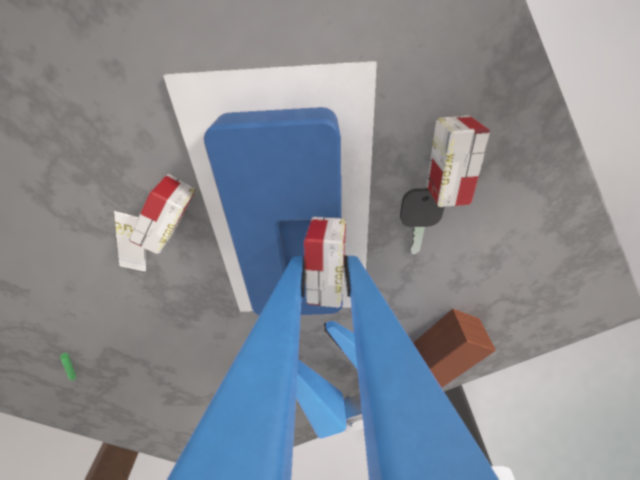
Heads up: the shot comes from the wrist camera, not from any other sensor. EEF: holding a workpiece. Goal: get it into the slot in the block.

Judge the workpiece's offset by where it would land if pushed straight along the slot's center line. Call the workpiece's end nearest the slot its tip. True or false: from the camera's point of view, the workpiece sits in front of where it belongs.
True

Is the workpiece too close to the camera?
Yes.

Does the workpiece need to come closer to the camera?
No.

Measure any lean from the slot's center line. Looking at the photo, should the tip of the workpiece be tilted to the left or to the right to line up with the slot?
To the left.

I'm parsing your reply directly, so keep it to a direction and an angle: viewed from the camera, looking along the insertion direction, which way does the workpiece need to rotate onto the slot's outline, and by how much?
counterclockwise 2°

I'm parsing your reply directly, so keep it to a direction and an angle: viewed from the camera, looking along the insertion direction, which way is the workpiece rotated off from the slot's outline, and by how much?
clockwise 2°

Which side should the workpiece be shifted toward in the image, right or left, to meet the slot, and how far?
Left, 18 mm

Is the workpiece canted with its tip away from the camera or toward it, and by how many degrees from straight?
Tip away from the camera, 5°

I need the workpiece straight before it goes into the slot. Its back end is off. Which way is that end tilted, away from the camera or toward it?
Toward the camera.

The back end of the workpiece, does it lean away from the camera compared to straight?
No
